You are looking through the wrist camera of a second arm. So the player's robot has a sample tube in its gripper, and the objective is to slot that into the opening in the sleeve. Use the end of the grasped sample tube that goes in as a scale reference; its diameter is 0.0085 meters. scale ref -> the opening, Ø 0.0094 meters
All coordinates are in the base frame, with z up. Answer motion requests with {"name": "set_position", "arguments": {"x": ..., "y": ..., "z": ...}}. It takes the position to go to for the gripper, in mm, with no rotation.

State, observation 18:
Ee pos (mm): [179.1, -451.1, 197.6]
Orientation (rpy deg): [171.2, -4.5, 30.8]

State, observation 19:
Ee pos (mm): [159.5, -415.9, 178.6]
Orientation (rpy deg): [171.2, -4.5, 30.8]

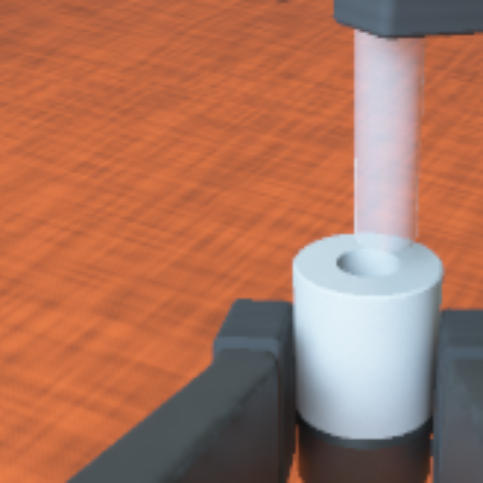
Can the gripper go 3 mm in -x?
{"name": "set_position", "arguments": {"x": 156.5, "y": -415.9, "z": 178.6}}
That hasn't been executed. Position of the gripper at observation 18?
[179.1, -451.1, 197.6]
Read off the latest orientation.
[171.2, -4.5, 30.8]
